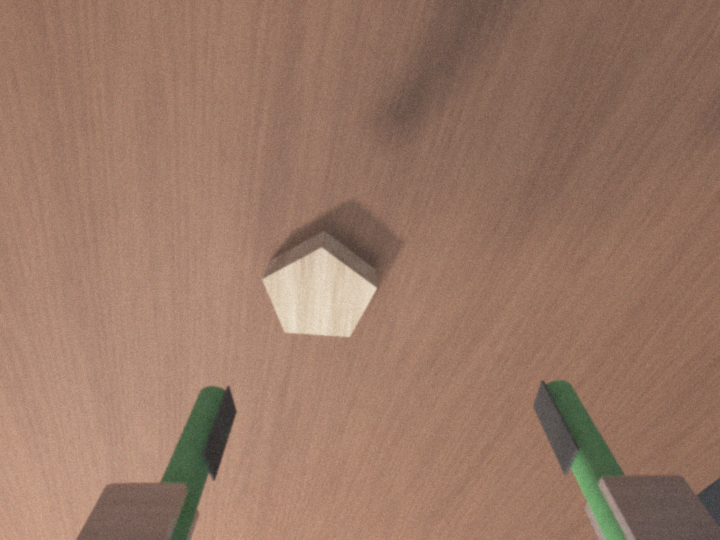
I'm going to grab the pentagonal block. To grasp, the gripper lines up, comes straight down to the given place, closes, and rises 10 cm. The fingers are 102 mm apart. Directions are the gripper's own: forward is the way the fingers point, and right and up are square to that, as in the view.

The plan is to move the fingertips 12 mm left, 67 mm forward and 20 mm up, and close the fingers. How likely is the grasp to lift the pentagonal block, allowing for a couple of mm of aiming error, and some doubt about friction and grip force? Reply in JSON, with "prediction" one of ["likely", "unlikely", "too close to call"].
{"prediction": "too close to call"}

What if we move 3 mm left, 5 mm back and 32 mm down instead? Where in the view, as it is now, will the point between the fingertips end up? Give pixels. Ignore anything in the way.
(375, 466)

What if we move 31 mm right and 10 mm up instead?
(479, 373)

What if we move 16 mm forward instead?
(382, 360)

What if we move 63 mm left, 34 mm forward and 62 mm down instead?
(251, 427)
